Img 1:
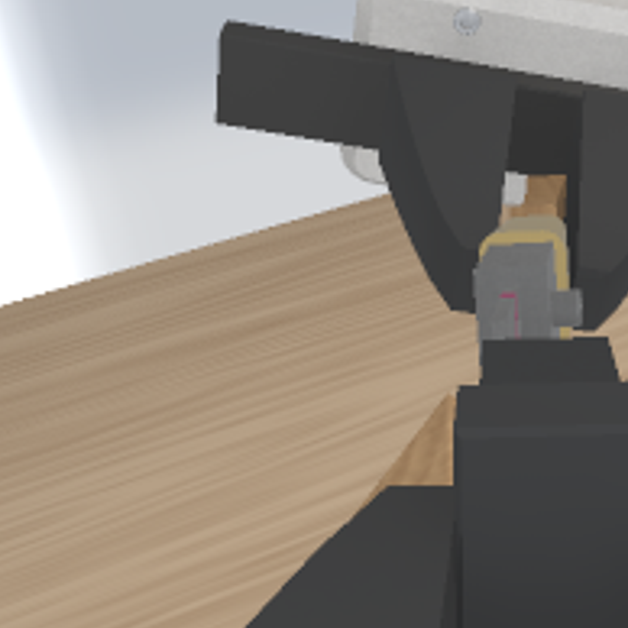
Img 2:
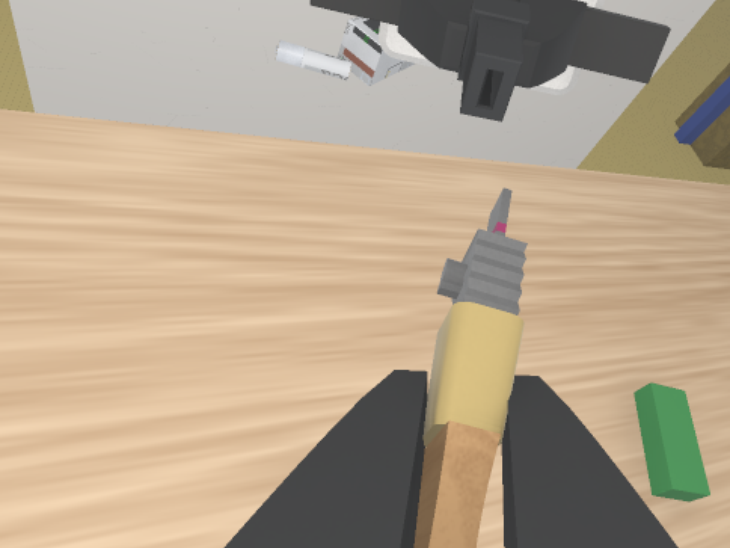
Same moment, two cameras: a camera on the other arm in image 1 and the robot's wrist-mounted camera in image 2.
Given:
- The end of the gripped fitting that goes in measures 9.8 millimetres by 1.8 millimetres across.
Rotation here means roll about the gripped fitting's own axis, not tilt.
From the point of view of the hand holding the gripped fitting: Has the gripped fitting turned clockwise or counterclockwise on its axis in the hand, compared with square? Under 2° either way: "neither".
clockwise
